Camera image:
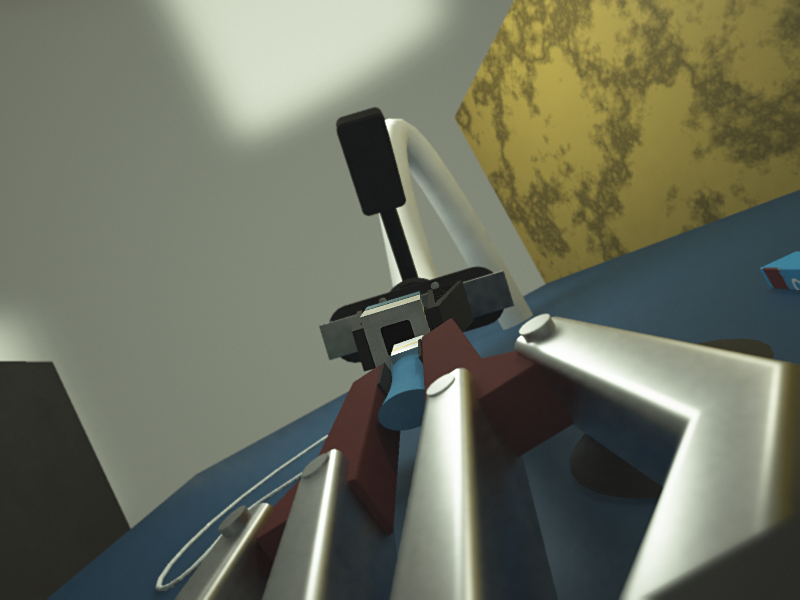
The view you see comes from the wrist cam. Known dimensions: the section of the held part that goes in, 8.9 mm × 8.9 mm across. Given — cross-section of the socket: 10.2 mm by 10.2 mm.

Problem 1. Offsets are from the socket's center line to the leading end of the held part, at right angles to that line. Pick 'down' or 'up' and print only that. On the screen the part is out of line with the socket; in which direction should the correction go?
down

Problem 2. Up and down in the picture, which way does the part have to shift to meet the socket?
Down

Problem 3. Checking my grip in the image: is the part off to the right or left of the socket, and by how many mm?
Right, 5 mm

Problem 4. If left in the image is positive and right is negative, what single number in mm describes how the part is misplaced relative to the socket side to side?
-5 mm

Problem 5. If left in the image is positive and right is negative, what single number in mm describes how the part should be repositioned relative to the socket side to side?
+5 mm

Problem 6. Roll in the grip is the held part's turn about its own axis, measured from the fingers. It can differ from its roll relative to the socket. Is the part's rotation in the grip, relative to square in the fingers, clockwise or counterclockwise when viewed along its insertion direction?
Clockwise

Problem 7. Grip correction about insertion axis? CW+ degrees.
-14°

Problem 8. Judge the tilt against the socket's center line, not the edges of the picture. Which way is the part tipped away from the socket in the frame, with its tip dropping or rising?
dropping

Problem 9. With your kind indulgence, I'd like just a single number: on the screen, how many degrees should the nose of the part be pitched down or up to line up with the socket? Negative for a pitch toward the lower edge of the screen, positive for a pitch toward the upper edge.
+2°

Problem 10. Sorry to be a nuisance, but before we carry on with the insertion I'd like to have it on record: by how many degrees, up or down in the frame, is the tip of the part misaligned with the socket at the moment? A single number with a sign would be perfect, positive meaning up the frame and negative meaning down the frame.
-2°
